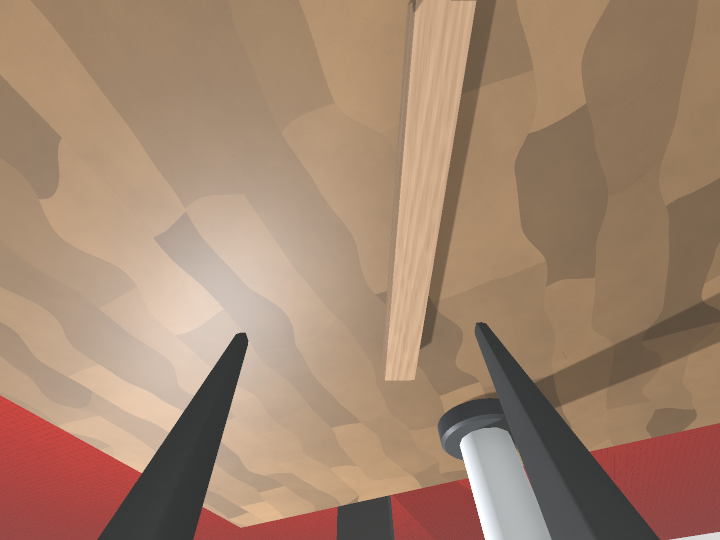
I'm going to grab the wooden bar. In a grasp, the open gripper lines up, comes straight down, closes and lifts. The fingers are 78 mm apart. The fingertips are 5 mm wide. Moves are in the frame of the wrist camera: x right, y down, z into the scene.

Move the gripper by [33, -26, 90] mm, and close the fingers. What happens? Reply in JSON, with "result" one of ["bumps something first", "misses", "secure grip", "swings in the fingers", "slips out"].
{"result": "misses"}
